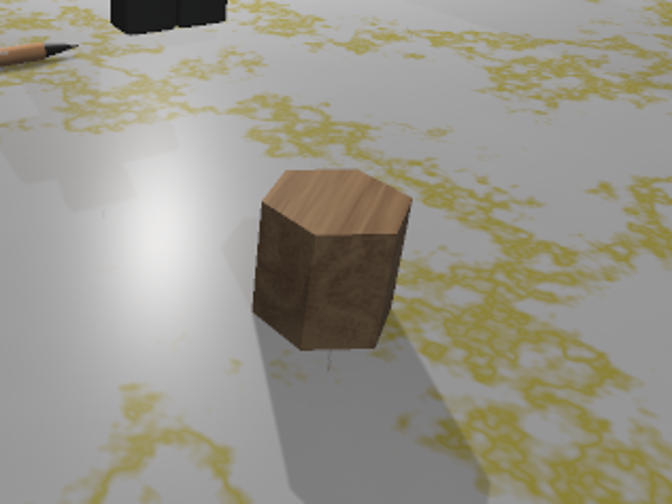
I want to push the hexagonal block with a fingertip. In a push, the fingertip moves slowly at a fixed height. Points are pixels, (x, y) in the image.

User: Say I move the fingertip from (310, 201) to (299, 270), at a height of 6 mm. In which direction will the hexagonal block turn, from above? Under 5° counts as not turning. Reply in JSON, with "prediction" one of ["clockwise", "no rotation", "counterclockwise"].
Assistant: {"prediction": "counterclockwise"}
